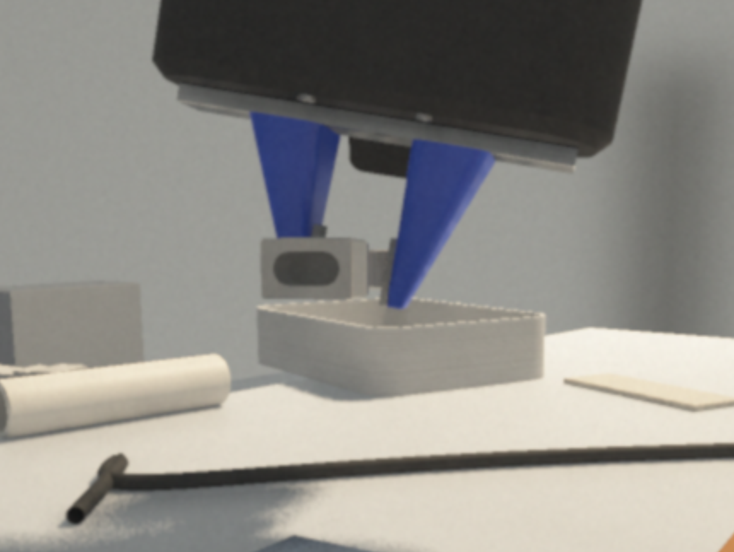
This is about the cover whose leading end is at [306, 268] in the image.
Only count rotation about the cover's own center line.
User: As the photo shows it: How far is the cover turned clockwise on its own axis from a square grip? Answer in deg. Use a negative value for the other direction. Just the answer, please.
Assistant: -10

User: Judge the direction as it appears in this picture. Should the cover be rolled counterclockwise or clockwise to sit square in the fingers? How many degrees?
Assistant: clockwise, 10°
